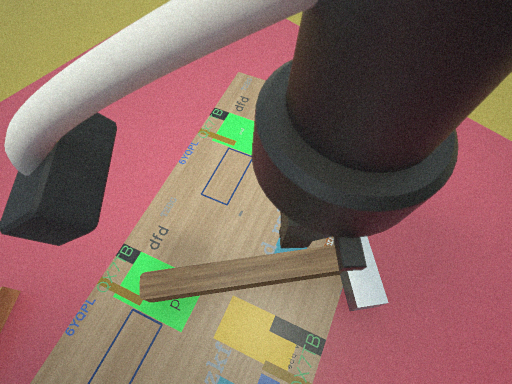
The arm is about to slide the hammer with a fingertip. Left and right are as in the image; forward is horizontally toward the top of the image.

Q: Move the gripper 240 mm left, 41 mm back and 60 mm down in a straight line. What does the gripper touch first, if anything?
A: Nothing
